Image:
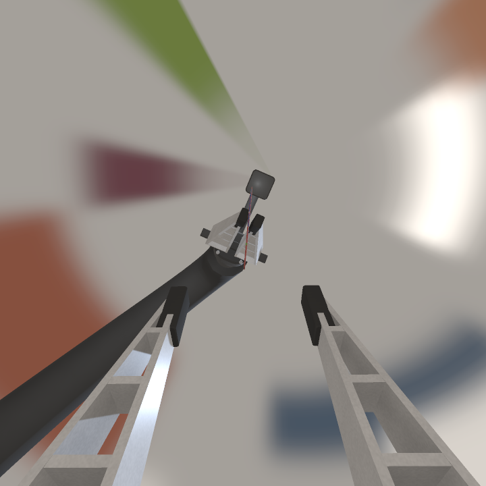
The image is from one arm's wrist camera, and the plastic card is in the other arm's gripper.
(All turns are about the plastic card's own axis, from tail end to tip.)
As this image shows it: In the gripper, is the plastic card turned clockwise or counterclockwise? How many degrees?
counterclockwise, 19°

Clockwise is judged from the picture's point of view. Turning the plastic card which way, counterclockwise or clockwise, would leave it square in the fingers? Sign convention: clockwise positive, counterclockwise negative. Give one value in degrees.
19

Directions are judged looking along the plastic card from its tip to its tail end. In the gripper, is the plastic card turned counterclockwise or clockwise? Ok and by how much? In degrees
counterclockwise, 19°
